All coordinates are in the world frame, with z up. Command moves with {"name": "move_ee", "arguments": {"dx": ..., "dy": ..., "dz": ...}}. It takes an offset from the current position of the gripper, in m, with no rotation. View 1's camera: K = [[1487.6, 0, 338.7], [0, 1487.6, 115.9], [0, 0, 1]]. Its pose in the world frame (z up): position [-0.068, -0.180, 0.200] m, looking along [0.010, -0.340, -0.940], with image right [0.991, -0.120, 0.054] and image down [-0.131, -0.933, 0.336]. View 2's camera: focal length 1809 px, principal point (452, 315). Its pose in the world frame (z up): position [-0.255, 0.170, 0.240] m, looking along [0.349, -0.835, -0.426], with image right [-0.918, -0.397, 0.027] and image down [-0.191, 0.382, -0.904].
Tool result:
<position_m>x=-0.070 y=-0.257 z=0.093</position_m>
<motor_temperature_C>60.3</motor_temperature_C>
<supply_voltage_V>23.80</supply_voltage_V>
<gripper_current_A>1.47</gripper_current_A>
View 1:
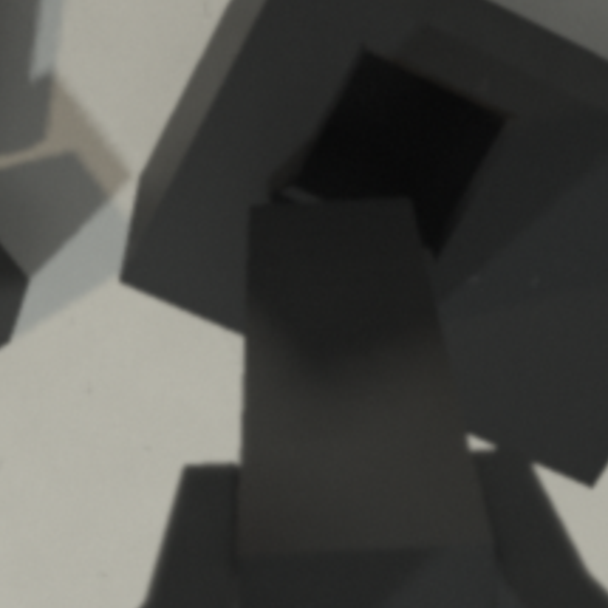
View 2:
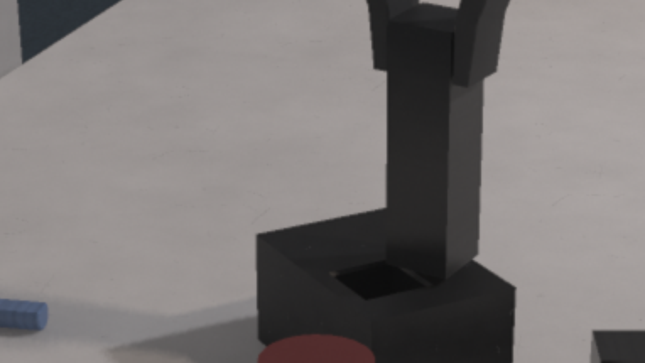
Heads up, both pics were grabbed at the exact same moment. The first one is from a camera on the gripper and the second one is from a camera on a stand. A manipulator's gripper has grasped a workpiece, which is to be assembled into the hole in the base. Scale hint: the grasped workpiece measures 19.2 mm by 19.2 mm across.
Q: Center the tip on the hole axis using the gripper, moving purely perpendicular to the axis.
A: {"name": "move_ee", "arguments": {"dx": 0.010, "dy": 0.013, "dz": 0.000}}
